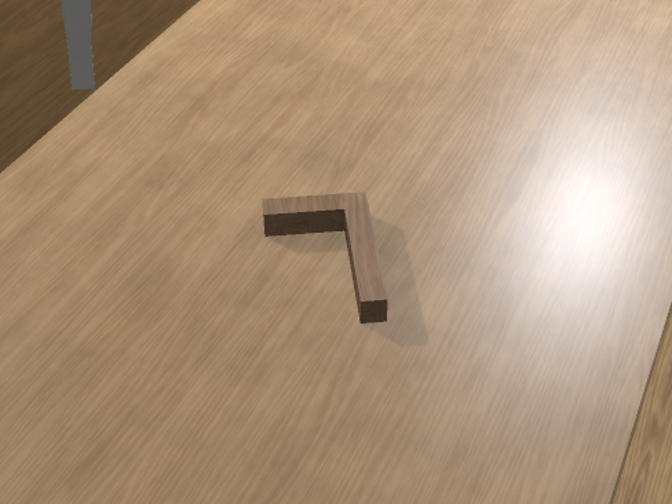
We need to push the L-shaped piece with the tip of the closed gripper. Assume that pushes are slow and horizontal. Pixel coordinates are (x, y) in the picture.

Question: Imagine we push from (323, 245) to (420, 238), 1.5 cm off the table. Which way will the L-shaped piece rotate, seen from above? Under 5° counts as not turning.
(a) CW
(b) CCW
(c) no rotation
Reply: b
